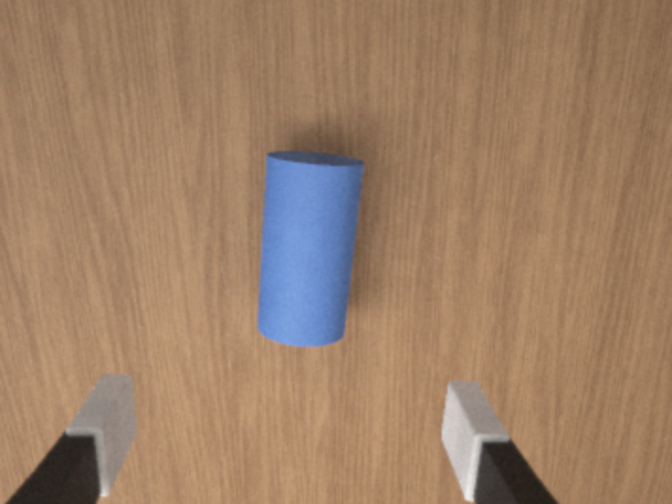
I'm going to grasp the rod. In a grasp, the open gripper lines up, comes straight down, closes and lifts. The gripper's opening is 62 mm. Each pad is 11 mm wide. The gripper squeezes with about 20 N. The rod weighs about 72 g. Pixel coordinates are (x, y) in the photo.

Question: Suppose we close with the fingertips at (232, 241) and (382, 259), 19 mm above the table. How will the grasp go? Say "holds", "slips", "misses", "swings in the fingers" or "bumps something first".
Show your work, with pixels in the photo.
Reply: Way in: clear.
The fingers overlap it by 19 mm from their tips.
Width at the pads: 37 mm
Once gripped, the pads press on it about 5° from head-on.
Weight: about 72 g
Center of mass: (307, 247), 1 mm horizontally from the middle of where it's gripped
The pads can hold that.
Answer: holds
